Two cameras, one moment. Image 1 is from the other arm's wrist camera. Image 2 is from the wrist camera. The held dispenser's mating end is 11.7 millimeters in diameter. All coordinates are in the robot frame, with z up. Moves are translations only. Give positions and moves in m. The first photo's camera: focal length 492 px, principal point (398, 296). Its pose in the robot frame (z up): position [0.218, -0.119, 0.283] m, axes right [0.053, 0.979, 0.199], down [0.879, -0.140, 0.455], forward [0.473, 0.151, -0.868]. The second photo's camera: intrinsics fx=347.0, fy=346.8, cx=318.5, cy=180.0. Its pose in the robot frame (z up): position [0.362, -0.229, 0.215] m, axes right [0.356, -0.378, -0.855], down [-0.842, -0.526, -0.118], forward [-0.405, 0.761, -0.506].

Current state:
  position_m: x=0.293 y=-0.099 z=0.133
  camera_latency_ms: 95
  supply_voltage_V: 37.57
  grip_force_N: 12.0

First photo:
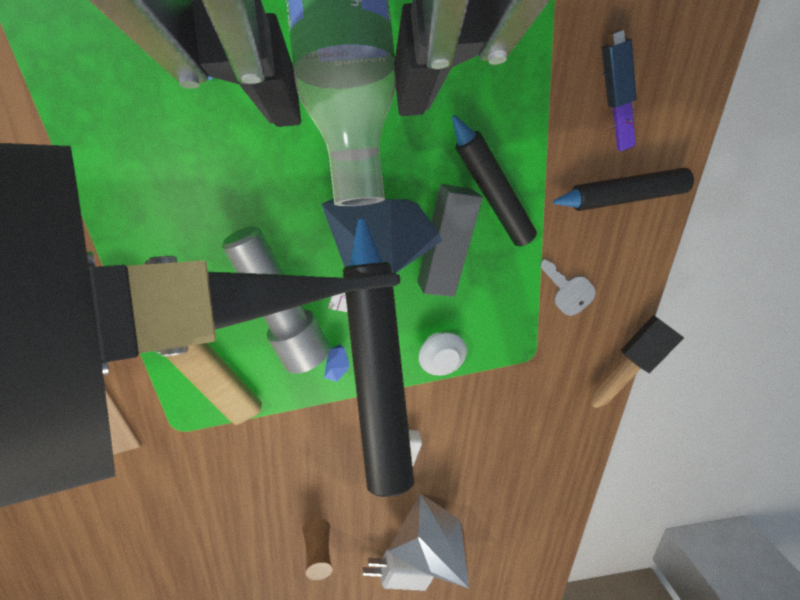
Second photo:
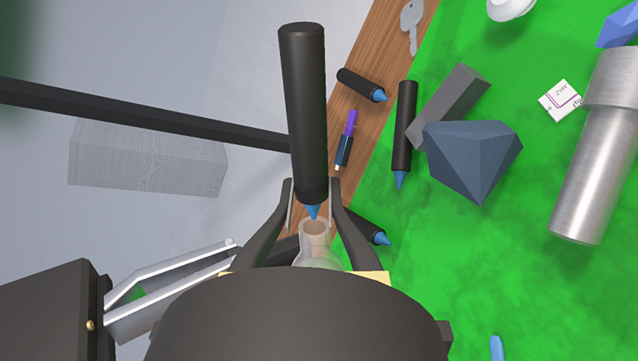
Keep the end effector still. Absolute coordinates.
x=0.293 y=-0.099 z=0.133
